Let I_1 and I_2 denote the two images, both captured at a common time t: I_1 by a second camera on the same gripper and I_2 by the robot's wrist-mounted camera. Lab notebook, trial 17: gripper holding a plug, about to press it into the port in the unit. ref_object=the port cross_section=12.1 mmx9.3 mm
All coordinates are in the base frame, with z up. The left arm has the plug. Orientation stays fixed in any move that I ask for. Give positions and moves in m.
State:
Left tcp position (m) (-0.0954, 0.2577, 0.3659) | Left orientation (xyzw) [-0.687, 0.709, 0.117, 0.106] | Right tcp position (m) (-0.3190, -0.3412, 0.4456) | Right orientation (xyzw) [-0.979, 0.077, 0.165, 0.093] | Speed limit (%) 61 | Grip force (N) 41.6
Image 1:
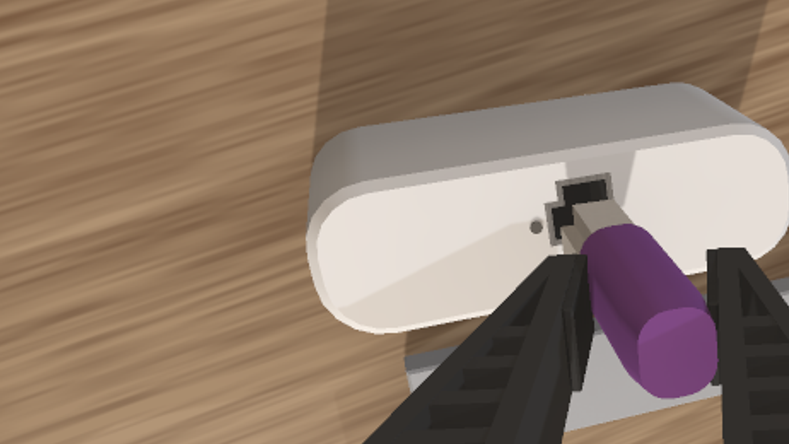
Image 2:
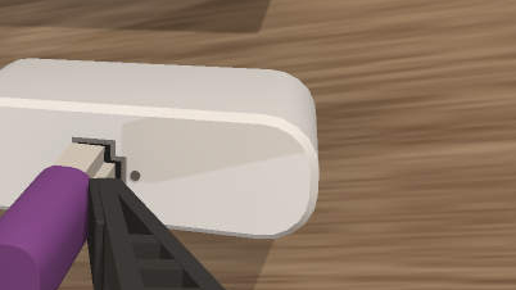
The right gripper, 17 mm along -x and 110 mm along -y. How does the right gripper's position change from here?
(-0.0170, -0.1100, 0.0000)
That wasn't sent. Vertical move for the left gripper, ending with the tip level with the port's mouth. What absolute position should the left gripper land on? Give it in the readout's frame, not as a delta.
(-0.0954, 0.2577, 0.3612)
